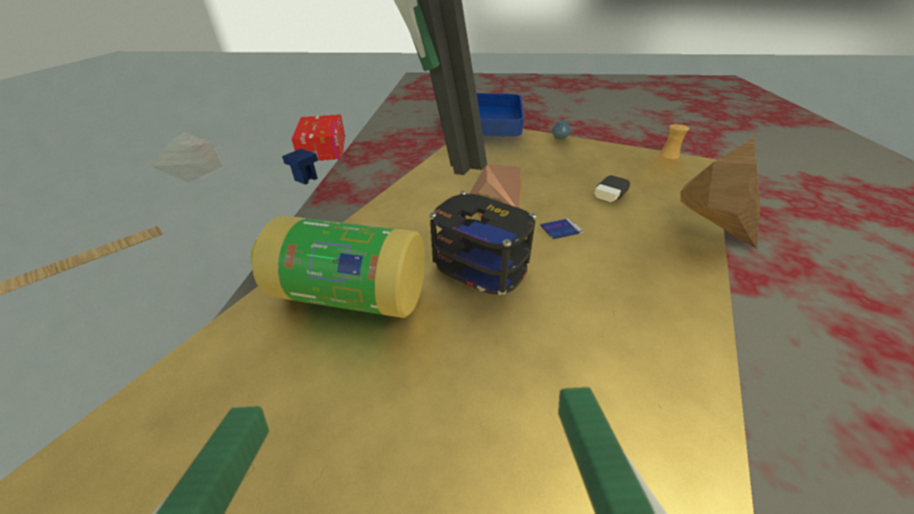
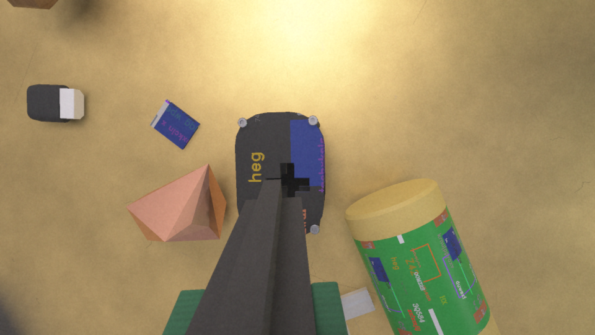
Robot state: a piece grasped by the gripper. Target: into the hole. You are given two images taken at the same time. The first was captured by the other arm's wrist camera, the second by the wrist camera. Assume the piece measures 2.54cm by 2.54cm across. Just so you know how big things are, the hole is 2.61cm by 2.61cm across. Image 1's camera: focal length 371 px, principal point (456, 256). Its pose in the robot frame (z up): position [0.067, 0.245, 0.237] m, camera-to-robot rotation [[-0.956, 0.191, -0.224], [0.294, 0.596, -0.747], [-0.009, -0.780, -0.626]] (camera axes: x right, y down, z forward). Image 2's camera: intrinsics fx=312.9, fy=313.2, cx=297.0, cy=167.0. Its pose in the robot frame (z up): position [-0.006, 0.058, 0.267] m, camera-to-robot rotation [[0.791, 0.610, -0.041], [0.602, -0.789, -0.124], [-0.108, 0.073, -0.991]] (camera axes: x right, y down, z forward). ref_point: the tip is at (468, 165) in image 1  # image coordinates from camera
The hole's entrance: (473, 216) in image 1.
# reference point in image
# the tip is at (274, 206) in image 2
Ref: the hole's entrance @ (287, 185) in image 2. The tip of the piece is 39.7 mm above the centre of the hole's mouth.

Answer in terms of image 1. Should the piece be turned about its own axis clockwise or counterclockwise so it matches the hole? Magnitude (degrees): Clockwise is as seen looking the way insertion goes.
clockwise, 1°
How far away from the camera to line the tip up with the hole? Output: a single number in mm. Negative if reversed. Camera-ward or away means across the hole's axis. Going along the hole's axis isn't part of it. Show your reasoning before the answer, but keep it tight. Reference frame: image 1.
Tip at (468, 165), hole at (473, 216)
Gap along the axis ≈ 39.7 mm
Pushed straight in, it lands at (468, 214)
Its miss has a component of 2.3 px away from the camera
Scale that way ≈ 0.72 px/mm
Offset = 2.3 / 0.72 = 3.2 mm
Answer: -3.2
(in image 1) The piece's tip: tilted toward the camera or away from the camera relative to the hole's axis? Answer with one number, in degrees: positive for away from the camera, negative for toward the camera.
2
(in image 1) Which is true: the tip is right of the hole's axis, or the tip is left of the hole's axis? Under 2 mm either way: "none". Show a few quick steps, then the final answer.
Tip at (468, 165), hole at (473, 216)
Gap along the axis ≈ 39.7 mm
Pushed straight in, it lands at (468, 214)
Its miss has a component of 4.8 px left
Scale that way ≈ 1.33 px/mm
Offset = 4.8 / 1.33 = 3.6 mm
Answer: left
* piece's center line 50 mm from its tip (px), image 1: (454, 90)
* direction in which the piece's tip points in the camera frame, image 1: [0.19, 0.75, 0.63]
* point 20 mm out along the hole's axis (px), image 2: (282, 190)
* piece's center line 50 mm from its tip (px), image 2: (265, 260)
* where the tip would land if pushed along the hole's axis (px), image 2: (286, 193)
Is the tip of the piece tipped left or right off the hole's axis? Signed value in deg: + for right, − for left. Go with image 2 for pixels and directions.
-7
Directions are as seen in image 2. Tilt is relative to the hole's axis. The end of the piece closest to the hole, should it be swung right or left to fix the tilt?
It should be swung right.
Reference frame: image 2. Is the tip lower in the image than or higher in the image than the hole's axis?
lower
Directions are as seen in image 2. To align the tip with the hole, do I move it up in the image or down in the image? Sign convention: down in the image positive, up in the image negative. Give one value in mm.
-4.8
